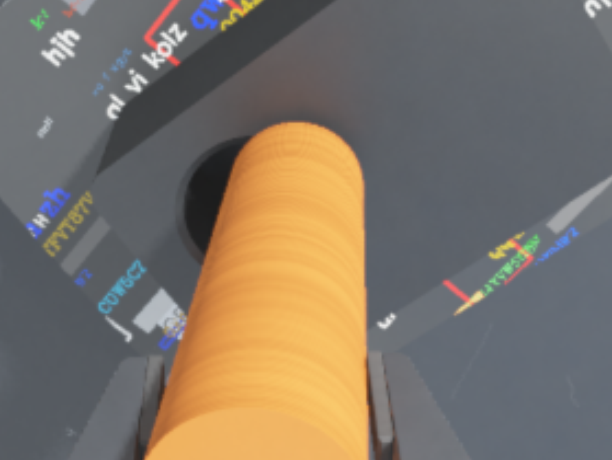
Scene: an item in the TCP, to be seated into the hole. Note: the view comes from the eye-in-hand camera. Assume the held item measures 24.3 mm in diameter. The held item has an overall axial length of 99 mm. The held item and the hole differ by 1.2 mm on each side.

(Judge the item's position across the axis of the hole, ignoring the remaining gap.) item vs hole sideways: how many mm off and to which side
8.3 mm, right
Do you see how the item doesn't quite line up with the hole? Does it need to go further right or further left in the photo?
It needs to go further left.
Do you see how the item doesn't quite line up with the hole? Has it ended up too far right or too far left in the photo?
It's ended up too far right.
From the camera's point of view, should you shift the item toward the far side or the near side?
The far side
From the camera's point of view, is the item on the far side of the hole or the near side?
The near side
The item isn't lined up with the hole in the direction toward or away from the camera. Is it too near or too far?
Too near
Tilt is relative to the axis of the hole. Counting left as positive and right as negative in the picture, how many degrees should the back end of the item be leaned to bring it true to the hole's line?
-5.1°
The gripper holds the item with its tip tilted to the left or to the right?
The tip is tilted to the right.
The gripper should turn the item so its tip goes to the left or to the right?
So the tip goes to the left.
